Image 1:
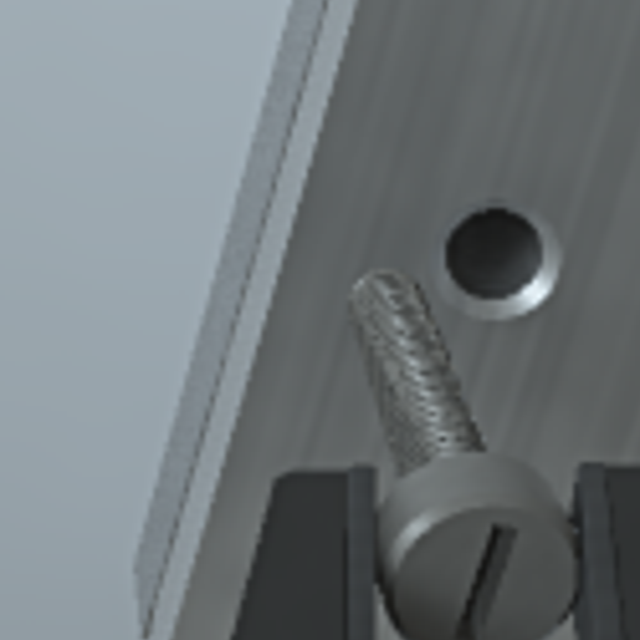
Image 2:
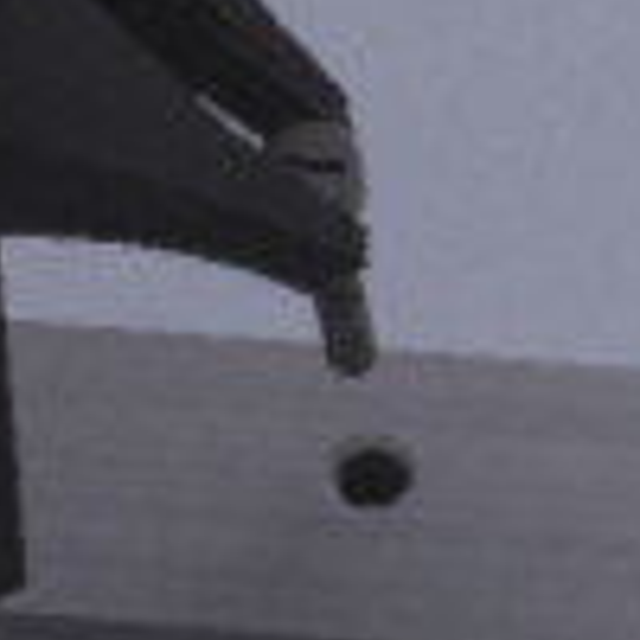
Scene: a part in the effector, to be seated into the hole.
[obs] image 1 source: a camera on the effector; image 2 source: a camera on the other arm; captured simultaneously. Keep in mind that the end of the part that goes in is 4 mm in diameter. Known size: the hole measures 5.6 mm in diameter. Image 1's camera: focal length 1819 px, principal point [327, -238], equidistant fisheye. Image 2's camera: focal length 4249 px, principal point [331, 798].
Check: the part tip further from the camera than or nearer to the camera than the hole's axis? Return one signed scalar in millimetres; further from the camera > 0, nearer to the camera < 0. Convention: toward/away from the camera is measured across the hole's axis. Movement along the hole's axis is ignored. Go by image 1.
-1.1
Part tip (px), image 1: [385, 302]
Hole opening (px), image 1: [495, 259]
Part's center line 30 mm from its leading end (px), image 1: [484, 583]
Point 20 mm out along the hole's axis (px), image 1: [527, 403]
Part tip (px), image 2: [352, 356]
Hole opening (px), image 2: [369, 473]
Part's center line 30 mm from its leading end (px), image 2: [309, 166]
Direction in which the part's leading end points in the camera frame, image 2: [0.11, 0.35, 0.93]
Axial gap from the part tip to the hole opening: 7.2 mm
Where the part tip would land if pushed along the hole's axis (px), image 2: [363, 405]
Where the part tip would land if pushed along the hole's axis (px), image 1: [383, 257]

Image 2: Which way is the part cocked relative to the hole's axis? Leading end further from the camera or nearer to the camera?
Further

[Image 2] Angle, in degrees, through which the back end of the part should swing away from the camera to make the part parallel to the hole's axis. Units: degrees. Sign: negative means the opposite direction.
6
